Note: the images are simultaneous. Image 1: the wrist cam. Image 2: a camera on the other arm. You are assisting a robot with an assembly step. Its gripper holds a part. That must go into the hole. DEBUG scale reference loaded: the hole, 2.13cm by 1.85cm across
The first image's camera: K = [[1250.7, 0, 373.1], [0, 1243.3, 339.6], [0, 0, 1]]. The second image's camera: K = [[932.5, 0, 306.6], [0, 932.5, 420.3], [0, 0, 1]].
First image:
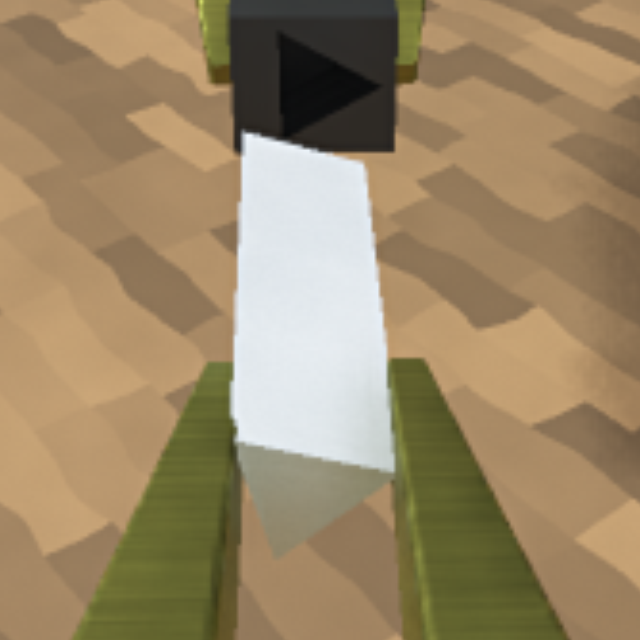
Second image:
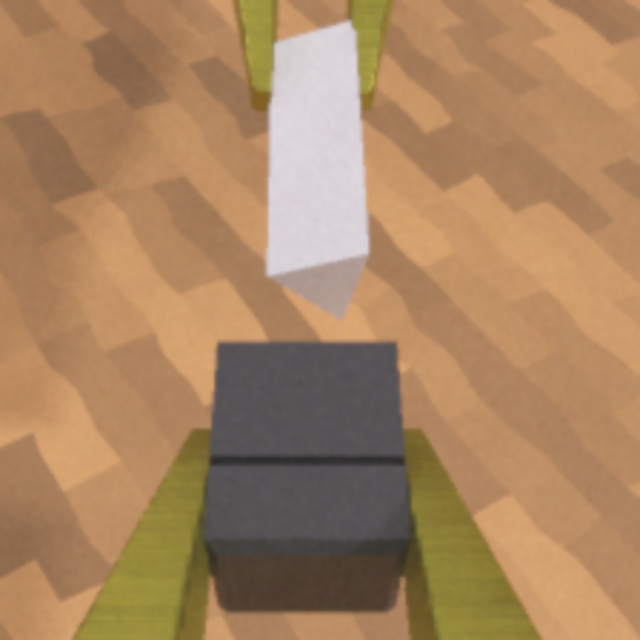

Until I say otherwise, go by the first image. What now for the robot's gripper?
Twist the part 13 degrees clockwise, as seen from its back end. Shift the part 3.7 mm right and 4.0 mm to the near side. Then guide it straight in.
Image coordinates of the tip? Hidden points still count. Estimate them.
[294, 178]
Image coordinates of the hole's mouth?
[314, 87]
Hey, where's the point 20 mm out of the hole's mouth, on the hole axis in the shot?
[316, 136]
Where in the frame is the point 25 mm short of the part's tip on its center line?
[296, 261]
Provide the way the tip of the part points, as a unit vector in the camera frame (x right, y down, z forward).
[-0.06, -0.60, 0.80]
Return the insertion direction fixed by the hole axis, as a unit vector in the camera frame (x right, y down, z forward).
[-0.05, -0.58, 0.81]
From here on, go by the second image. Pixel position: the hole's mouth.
[307, 386]
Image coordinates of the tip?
[326, 284]
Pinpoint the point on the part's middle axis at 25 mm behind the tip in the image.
[323, 195]
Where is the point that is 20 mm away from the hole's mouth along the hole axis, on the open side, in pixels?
[307, 299]
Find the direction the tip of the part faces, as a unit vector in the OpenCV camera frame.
[0.01, 0.83, -0.56]
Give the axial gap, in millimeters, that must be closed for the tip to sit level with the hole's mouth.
27.0 mm
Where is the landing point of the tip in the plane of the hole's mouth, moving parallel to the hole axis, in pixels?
[327, 399]
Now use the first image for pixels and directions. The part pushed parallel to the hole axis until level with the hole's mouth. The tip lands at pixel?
[294, 108]
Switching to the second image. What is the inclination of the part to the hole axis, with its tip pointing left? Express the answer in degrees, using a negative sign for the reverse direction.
-1
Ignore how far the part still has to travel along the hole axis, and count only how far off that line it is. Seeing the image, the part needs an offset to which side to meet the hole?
The left
